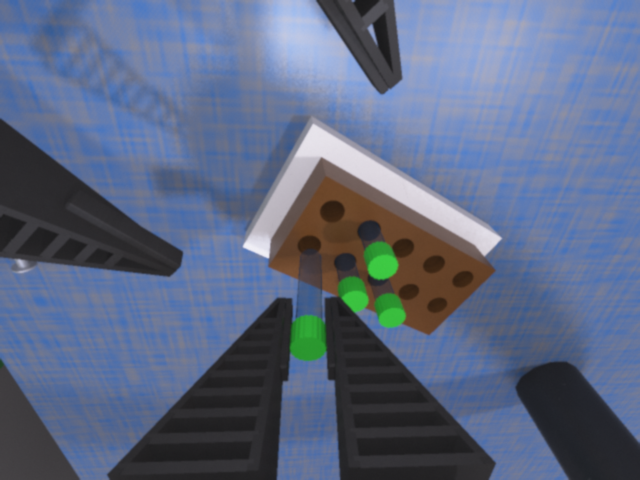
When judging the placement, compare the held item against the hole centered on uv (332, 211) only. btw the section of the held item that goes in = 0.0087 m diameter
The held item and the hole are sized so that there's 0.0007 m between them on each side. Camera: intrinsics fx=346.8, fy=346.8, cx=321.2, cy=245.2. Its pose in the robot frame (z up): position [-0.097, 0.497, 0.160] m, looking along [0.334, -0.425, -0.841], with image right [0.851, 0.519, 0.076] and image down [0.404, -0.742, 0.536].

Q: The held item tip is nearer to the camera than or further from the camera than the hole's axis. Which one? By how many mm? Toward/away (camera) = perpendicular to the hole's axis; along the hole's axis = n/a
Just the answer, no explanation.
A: further, 14.8 mm
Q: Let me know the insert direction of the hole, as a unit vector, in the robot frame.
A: [0.00, 0.00, -1.00]
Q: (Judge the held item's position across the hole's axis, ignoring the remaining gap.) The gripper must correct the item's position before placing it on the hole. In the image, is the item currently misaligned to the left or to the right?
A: To the left
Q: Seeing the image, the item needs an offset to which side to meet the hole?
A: The right
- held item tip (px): [310, 257]
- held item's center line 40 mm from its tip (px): [308, 333]
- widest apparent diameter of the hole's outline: 25 px
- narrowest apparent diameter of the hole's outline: 22 px
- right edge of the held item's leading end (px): [320, 255]
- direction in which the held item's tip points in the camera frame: [-0.01, -0.56, 0.83]
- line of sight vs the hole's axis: 28°
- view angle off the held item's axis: 36°
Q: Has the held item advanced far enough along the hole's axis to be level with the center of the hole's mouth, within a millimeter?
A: no
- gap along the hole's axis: 7.7 mm
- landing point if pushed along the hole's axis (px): [309, 246]
